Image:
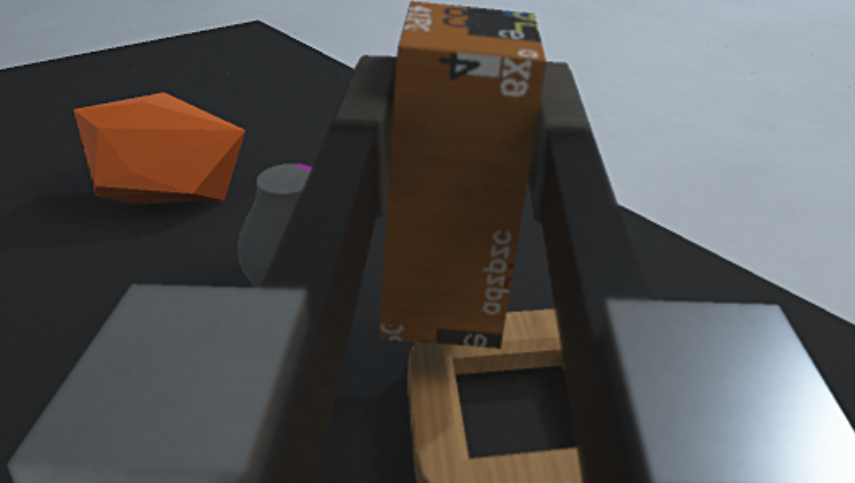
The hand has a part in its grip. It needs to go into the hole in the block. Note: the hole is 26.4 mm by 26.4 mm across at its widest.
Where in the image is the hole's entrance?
(521, 391)
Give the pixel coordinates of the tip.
(442, 302)
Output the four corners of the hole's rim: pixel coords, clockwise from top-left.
(452, 351), (564, 342), (600, 437), (469, 451)
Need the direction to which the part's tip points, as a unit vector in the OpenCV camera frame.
[-0.10, 0.91, 0.41]
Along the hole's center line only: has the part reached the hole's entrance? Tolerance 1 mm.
No
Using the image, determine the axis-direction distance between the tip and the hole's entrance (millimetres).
13.0
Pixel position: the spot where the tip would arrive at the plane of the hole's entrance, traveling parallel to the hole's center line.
(441, 348)
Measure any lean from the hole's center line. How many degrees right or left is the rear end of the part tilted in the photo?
3.9° right.
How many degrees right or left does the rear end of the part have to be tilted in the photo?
3.9° left.
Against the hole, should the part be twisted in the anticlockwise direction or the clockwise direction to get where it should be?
anticlockwise
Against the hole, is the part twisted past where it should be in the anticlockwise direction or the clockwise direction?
clockwise
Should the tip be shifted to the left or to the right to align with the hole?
Right
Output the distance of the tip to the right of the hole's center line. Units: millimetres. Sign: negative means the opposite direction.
-18.1
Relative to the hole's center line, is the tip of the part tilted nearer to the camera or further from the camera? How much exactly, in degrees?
1.2° further
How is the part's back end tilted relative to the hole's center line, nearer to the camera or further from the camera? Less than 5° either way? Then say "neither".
neither
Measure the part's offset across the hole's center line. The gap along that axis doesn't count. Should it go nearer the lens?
Yes
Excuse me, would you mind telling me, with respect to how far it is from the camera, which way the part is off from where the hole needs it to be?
Too far from the camera
